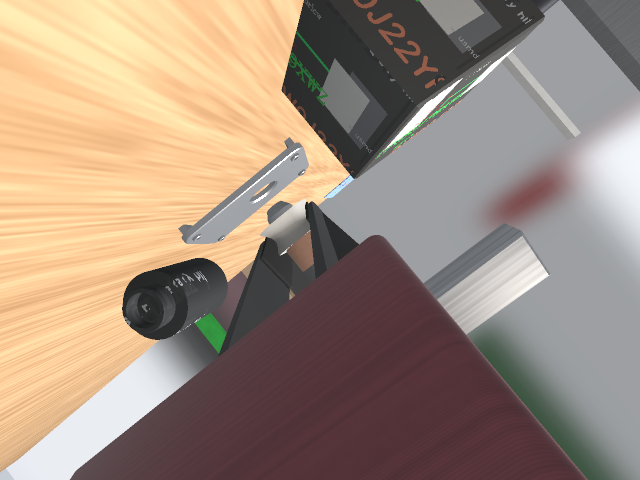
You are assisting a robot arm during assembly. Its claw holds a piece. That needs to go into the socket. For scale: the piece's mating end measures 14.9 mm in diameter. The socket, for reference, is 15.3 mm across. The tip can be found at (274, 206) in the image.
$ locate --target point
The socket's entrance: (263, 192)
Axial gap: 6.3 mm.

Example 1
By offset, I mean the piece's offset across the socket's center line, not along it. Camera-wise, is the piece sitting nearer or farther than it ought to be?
farther
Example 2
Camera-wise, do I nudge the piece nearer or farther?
nearer
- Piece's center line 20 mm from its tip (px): (299, 237)
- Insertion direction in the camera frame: [-0.63, -0.78, 0.03]
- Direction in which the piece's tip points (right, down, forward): [-0.63, -0.78, 0.03]
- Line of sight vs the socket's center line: 76.7°
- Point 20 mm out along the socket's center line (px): (290, 225)
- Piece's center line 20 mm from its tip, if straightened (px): (299, 237)
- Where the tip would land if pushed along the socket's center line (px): (266, 196)
